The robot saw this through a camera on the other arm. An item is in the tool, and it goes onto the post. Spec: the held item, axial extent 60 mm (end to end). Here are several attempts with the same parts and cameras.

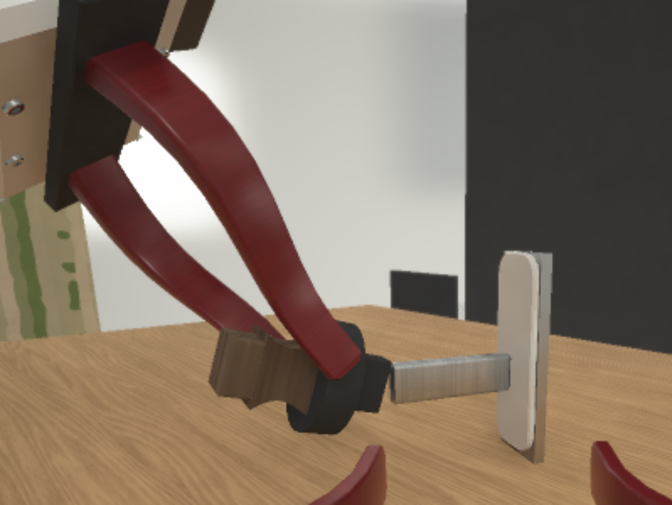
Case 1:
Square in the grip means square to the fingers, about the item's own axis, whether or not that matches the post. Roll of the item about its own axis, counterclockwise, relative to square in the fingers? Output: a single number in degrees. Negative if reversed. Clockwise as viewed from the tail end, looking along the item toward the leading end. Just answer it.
-22.6
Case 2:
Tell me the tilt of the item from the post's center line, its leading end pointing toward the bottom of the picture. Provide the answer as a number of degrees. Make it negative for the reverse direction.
13.2
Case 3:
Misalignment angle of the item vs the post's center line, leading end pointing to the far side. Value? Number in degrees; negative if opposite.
14.8
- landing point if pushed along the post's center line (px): (390, 383)

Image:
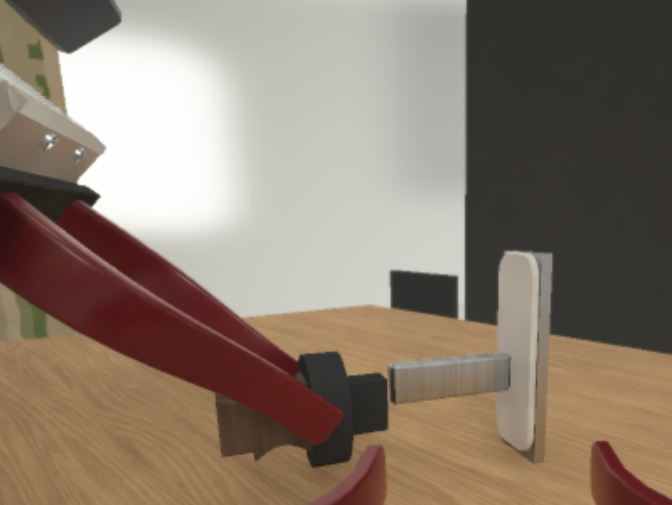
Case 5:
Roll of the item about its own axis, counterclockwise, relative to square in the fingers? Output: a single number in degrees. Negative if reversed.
0.0
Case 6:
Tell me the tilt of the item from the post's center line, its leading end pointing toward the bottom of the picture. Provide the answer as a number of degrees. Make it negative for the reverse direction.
-0.5
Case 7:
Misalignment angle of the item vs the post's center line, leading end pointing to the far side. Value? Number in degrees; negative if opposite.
0.8
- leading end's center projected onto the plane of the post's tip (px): (392, 400)

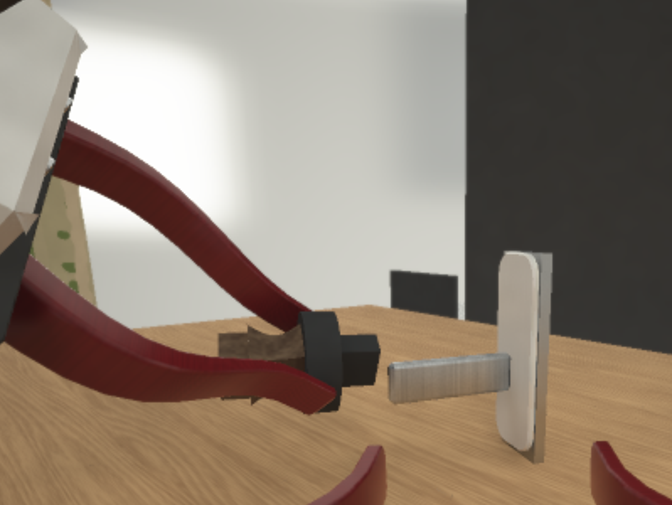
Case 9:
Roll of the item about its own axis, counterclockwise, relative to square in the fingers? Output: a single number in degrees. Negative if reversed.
0.0
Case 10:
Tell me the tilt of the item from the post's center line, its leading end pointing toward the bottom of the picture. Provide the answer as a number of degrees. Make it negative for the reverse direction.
2.6
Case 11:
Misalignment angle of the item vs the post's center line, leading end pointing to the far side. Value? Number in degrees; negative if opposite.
-1.4
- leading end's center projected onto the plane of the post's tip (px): (379, 359)

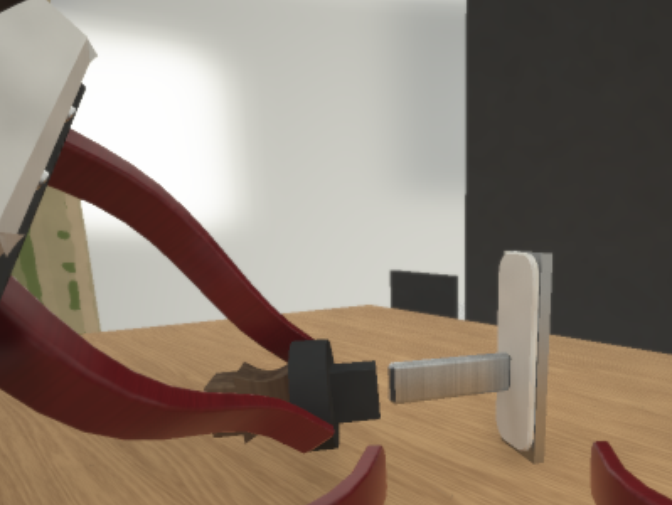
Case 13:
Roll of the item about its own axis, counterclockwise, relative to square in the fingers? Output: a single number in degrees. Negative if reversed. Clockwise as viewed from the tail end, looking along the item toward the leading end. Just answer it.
28.5
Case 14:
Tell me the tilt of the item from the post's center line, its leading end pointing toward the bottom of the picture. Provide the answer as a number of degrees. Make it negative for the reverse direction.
1.1
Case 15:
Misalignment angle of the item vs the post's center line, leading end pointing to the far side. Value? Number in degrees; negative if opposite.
-14.4
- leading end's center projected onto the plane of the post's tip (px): (392, 387)

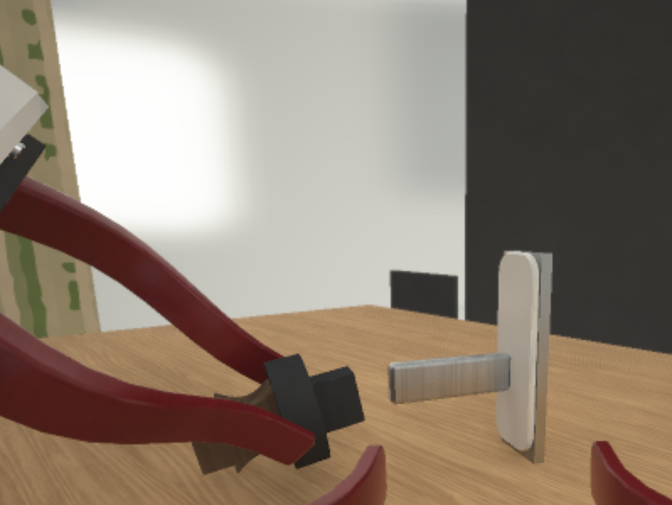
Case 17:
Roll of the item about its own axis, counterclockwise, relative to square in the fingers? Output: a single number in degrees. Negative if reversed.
18.4
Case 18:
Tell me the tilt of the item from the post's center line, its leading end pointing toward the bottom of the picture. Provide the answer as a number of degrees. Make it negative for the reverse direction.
-10.5
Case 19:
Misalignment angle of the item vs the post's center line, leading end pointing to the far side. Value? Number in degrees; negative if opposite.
-2.4
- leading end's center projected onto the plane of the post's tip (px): (387, 389)

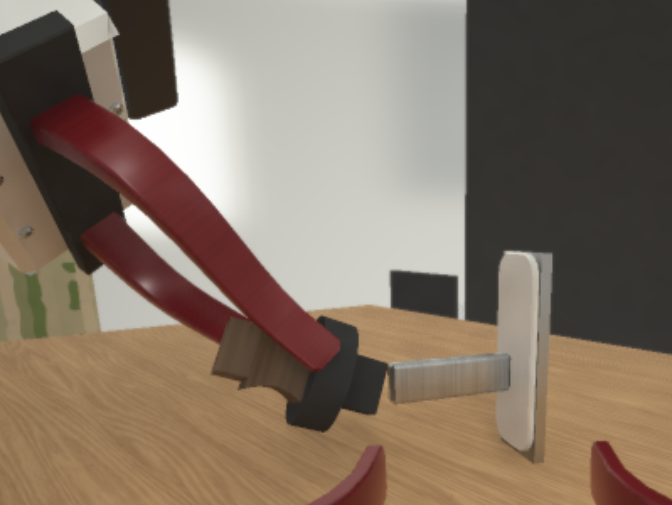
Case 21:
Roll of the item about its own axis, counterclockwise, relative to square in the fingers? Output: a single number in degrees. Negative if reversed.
-8.9
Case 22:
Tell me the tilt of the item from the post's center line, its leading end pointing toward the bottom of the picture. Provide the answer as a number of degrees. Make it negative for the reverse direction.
21.1
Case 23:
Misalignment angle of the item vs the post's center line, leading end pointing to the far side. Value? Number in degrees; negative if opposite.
6.2
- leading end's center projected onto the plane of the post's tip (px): (388, 388)

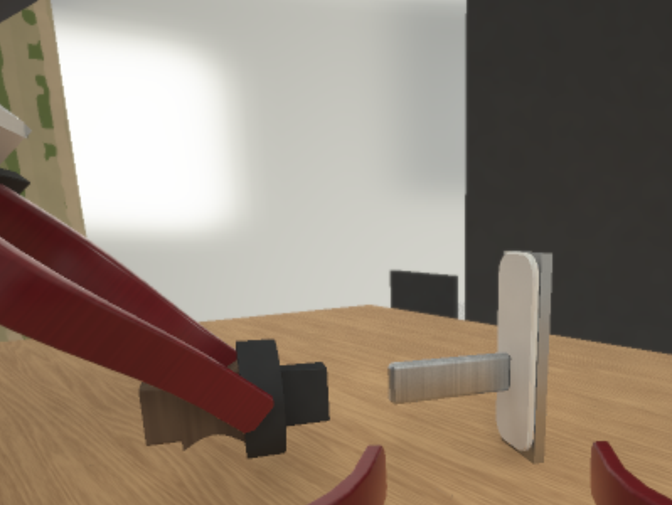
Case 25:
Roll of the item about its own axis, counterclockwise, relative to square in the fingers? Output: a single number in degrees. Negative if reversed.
0.0
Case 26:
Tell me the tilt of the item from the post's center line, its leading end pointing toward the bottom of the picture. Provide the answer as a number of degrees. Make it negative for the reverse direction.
0.0
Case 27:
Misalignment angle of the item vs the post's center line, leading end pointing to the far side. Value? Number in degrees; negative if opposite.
0.0
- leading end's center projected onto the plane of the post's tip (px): (389, 384)

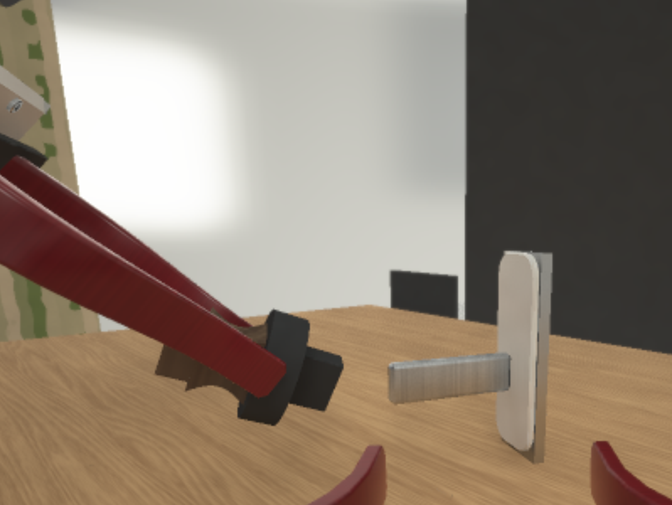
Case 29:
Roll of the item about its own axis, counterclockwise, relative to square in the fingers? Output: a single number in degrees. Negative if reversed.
-14.5
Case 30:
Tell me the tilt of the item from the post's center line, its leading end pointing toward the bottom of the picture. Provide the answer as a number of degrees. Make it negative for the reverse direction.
20.9
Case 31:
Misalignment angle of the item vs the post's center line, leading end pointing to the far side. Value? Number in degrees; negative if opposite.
5.3
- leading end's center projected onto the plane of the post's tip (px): (384, 378)
